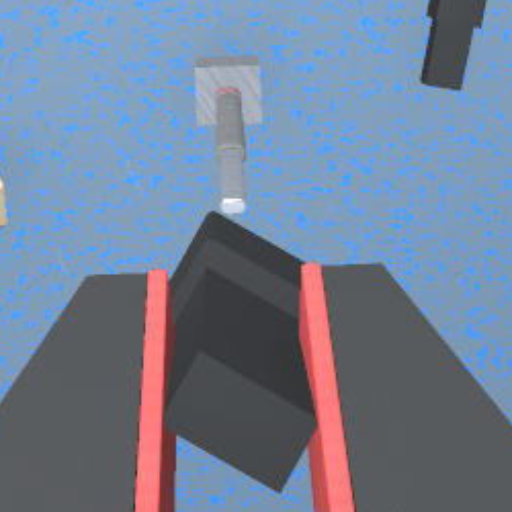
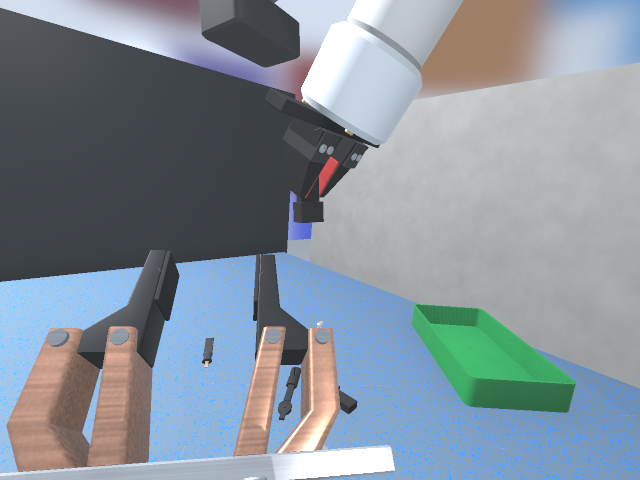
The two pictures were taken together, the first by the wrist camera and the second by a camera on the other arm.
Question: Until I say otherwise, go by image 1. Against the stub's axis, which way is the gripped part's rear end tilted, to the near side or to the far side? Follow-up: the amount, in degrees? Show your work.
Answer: If it were straight, the gripped part would be seen about 25° from end-on
It's seen about 19° from end-on
Its rear end leans 25 - 19 = 6° to the near side, so its leading end points to the far side
Answer: 6 degrees to the near side
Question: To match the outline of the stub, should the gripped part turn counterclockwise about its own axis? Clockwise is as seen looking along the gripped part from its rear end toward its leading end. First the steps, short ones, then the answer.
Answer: Across its leading end, its midline runs from [184, 253] to [289, 312]
Matched to the stub, that would run from [177, 285] to [296, 280]
So it's rolled about 32° clockwise
Answer: Yes
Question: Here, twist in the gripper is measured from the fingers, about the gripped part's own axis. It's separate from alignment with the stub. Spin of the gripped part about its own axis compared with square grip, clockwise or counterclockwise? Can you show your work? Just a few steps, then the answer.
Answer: Across its leading end, its midline runs from [184, 253] to [289, 312]
Square in the fingers, that would run from [177, 285] to [296, 280]
So it's rolled about 32° clockwise
Answer: Clockwise
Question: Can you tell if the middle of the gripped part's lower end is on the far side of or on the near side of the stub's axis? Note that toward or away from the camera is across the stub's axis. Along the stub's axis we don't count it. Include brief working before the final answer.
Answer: Image 1: leading end at [236, 282], stub at [233, 207]
Image 2: leading end at [308, 221], stub at [320, 322]
Let g be the gap along the axis, d the offset away from image 1's camera, and s the offset to the right in image 1
s ≈ 0.0 mm
In image 1 it looks 9.8 mm out along the axis: 0.35 g + 0.94 d = 9.8
In image 2 it looks 63.8 mm out along the axis: 0.9 g - 0.2 d + 0.38 s = 63.8
Solving: g = 67.6 mm, d = -14.7 mm
Answer: Near side
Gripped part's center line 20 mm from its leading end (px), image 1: [238, 346]
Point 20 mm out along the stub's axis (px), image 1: [234, 245]
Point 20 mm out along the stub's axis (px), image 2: [322, 294]
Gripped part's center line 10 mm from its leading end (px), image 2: [308, 206]
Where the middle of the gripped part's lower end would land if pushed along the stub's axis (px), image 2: [302, 316]
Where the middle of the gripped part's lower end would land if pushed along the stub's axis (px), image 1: [230, 139]
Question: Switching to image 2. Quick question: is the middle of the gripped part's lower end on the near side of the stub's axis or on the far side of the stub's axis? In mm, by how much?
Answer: 7.5 mm to the far side
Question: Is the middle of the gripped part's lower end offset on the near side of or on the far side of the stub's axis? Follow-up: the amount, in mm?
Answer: 7.5 mm to the far side
